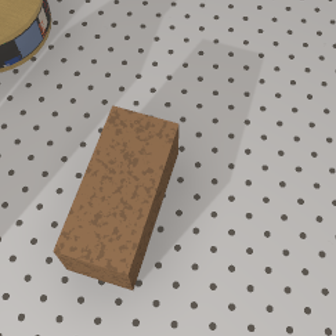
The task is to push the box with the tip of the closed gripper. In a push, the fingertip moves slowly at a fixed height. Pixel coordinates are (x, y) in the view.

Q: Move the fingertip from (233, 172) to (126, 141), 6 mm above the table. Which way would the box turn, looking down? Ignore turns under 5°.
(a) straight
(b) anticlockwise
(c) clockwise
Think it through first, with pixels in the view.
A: In the view, it goes mostly left.
The center of mass is at (122, 196). Projected to the push's height, it's at (124, 205).
The push's line passes above the center of mass.
Pushing left, above the center of mass, turns it counterclockwise.
Answer: b
